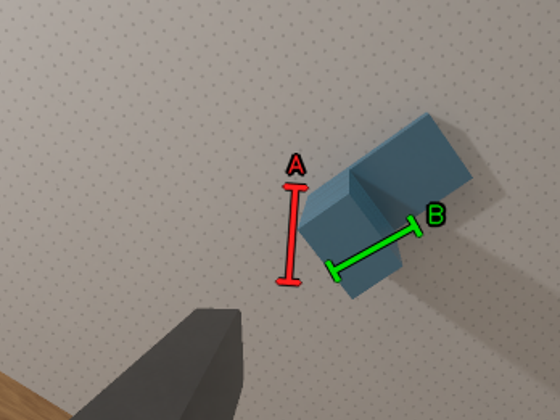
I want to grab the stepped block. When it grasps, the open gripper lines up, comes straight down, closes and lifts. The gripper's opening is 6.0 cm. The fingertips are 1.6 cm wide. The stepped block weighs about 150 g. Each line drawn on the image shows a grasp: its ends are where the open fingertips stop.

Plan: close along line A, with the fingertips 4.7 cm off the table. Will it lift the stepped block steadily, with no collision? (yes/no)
no
